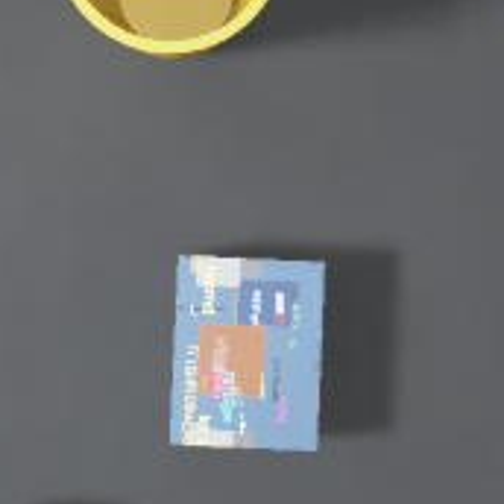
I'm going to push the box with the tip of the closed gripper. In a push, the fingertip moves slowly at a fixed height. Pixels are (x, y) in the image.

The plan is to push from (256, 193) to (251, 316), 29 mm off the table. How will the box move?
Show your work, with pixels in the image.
In the image, it goes mostly down.
The center of mass is at (246, 349).
The push's line passes through the center of mass.
Pushing down, through the center of mass, slides it with almost no turn.
Answer: It slides along with almost no turn.
